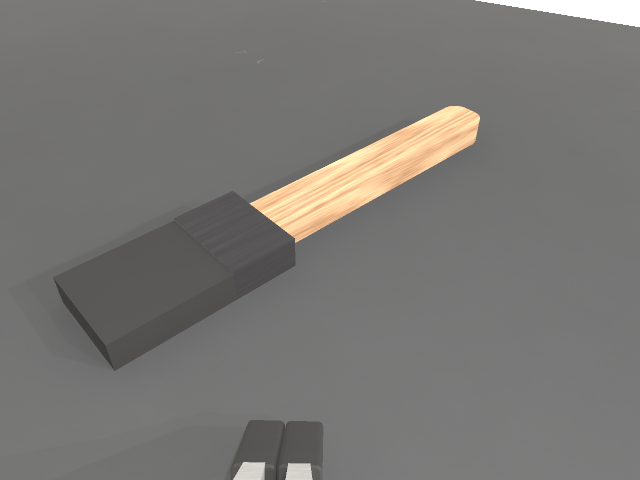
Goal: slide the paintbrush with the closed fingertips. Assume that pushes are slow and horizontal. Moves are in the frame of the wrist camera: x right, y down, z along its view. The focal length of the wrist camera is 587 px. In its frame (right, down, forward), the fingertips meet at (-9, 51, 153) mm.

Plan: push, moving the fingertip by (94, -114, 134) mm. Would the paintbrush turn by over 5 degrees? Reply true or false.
false

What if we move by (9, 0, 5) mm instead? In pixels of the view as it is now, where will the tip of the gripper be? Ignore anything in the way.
(321, 431)

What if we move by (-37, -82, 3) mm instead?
(145, 126)

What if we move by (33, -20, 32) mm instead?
(396, 340)

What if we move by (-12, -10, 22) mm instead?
(247, 377)
